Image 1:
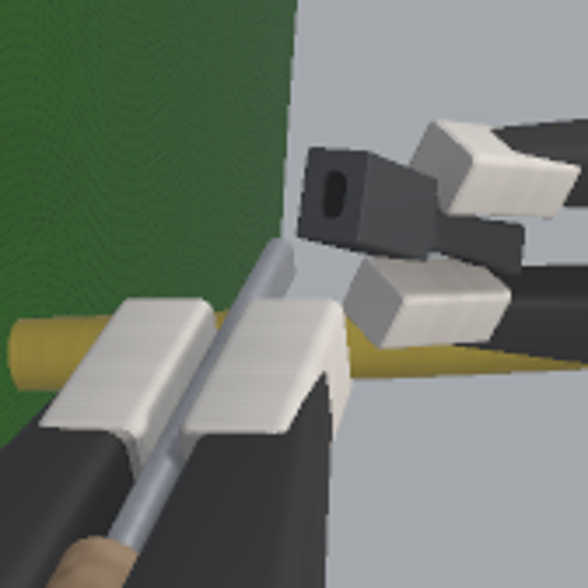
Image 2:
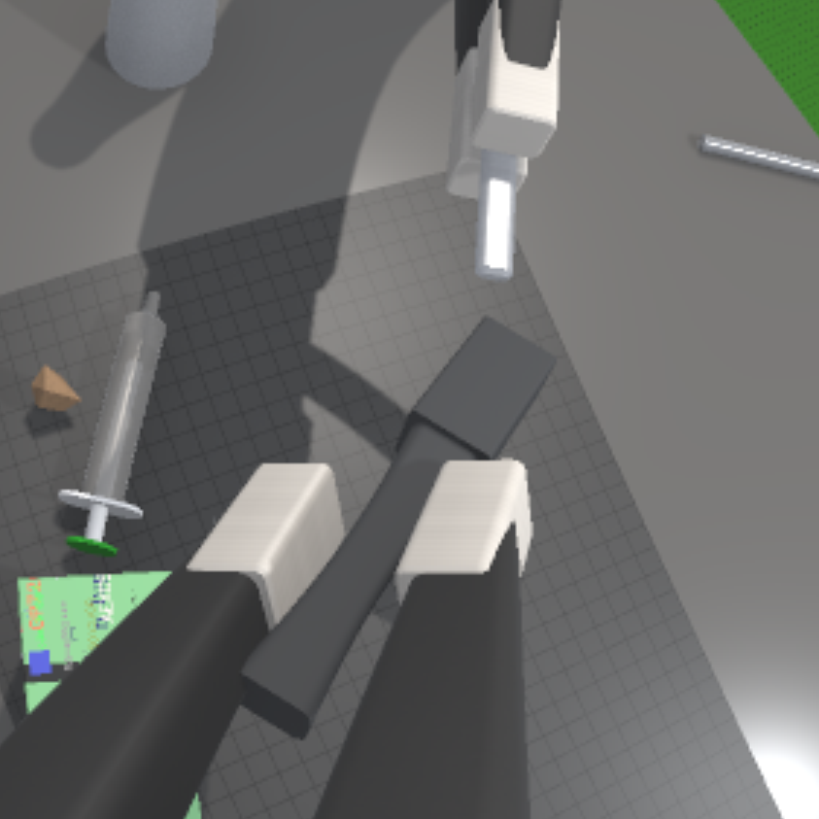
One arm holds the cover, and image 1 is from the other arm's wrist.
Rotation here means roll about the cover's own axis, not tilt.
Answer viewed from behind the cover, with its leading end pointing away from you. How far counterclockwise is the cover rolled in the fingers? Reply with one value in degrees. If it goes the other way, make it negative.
-28.7
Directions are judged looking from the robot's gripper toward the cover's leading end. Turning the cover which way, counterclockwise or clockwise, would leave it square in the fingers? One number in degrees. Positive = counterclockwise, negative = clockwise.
28.7
